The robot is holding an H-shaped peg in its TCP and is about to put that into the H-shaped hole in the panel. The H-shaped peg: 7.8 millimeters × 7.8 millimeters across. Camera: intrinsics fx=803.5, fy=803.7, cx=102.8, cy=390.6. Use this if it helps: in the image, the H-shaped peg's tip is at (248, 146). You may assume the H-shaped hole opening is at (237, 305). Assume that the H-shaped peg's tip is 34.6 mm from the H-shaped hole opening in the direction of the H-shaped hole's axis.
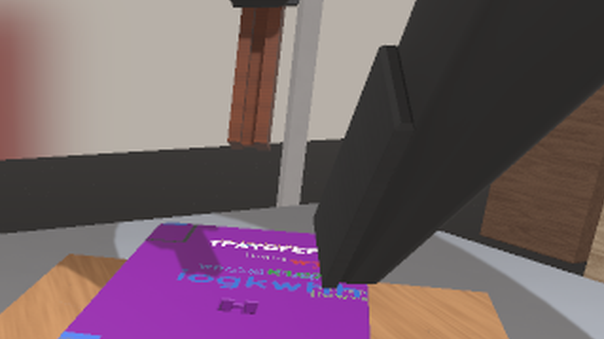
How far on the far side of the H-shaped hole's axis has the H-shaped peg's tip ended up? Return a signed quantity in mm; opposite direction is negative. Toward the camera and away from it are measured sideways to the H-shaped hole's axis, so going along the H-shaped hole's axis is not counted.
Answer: -0.5

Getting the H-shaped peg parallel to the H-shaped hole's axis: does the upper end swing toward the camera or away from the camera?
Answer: toward

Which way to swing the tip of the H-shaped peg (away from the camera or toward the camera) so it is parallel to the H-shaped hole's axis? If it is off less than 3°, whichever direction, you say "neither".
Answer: away

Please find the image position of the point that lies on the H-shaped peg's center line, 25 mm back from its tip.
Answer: (262, 18)

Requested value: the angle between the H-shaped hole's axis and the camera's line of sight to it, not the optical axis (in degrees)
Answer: 71°

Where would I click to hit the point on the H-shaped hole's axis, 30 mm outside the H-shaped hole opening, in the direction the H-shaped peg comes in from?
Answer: (250, 168)

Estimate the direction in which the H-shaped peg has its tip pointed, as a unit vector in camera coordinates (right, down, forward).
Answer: [-0.09, 0.99, 0.11]

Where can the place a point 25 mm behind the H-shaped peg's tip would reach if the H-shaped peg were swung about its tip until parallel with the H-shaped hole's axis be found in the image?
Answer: (260, 10)

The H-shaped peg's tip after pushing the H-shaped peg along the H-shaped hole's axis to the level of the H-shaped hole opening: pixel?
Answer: (234, 306)
